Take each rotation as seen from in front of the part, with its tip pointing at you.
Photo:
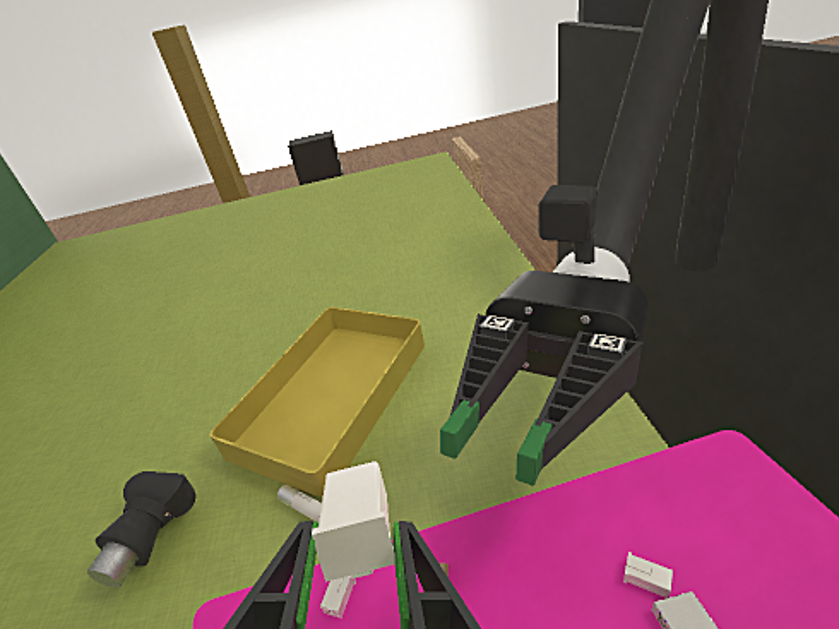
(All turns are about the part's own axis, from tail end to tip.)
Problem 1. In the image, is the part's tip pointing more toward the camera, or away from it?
away

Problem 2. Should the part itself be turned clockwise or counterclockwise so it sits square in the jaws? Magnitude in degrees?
15.6° counterclockwise

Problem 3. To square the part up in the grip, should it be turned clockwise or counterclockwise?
counterclockwise
